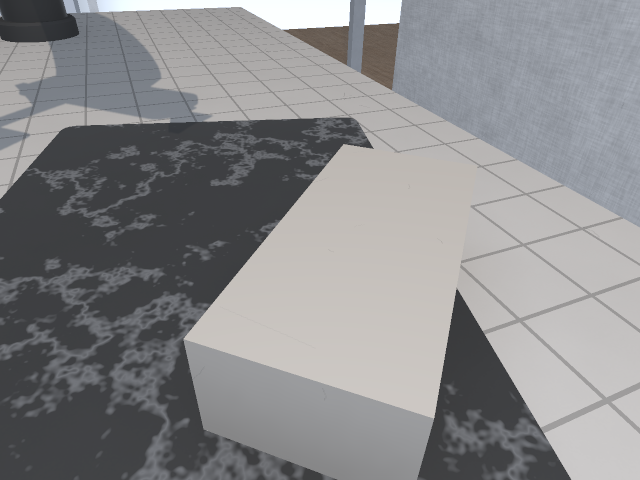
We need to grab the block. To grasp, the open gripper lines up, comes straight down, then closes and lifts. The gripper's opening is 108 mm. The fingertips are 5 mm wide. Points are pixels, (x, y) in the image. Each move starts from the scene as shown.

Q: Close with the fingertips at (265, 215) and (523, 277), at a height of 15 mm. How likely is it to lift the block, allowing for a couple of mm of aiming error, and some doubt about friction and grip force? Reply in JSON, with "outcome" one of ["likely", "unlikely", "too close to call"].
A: {"outcome": "likely"}

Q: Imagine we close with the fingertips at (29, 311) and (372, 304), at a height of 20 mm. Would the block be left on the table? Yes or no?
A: Yes

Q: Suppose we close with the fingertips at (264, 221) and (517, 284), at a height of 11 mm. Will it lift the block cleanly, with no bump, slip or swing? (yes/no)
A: yes

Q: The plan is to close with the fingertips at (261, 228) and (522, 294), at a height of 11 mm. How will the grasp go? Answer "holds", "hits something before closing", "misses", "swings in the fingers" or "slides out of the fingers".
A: holds

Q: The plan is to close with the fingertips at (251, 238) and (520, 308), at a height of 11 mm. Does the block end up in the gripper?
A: Yes

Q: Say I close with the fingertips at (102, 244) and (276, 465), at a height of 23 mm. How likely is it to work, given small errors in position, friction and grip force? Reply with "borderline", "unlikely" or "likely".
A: unlikely

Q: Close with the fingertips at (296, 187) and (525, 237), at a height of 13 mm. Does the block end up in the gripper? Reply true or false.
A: true

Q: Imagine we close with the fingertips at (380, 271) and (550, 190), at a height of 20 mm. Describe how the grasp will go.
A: A finger hits the block on the way in.

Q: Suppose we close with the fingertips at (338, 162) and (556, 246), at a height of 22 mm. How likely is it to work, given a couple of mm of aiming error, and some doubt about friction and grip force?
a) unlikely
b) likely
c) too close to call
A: a

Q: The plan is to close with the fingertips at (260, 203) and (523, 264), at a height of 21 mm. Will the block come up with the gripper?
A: Yes
